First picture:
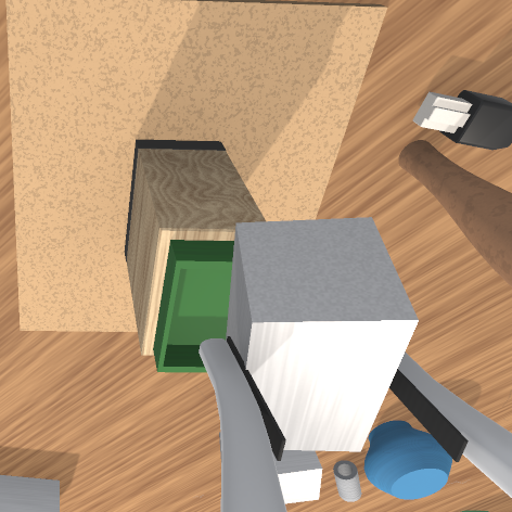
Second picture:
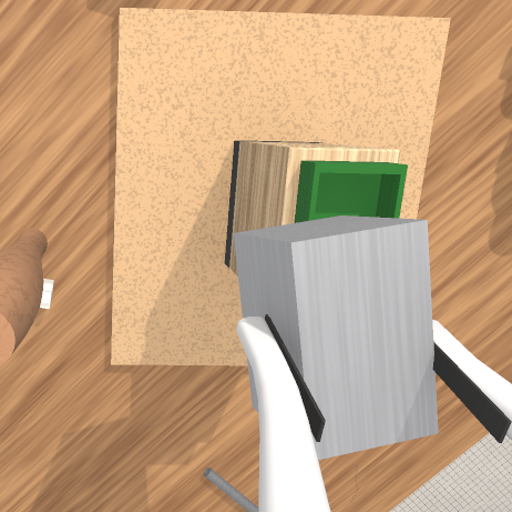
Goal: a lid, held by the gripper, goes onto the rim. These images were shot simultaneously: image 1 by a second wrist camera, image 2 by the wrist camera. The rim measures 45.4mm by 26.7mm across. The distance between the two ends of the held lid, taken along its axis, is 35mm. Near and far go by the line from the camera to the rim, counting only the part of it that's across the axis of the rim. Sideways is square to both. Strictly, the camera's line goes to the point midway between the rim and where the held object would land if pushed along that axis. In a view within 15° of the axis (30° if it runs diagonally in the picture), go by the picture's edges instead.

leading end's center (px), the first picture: (288, 292)
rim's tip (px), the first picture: (208, 321)
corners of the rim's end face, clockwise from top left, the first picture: (176, 260), (267, 262), (234, 373), (157, 372)
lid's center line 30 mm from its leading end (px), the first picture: (308, 377)
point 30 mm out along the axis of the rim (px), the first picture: (230, 392)
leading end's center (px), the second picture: (295, 312)
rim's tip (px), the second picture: (350, 242)
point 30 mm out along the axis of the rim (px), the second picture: (404, 267)
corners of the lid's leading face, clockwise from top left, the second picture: (232, 233), (341, 215), (354, 385), (252, 406)
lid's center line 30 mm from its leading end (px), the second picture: (355, 337)
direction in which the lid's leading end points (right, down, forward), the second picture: [-0.15, -0.15, 0.98]
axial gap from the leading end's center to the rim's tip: 0.0093 m
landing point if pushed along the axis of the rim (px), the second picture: (285, 302)
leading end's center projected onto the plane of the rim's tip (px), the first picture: (278, 273)
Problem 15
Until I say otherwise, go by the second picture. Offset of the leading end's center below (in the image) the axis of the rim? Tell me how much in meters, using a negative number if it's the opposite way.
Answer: 0.0184
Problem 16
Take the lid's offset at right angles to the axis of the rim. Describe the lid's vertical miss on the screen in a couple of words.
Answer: Too far down
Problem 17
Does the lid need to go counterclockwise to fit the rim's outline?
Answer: No
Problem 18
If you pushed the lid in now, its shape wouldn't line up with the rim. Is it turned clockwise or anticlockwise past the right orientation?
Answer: It's turned anticlockwise past it.
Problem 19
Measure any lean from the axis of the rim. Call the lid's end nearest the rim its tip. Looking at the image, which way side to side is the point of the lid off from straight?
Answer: Left
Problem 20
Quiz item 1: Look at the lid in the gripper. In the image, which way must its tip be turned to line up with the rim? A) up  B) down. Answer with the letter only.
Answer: A
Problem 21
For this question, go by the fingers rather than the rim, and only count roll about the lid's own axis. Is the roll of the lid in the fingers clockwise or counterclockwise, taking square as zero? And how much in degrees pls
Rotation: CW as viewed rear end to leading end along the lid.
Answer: counterclockwise, 10°
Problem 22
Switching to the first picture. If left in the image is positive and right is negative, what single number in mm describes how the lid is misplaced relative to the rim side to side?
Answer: -24.4 mm
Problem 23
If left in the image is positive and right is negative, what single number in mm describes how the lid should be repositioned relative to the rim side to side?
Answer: +24.4 mm
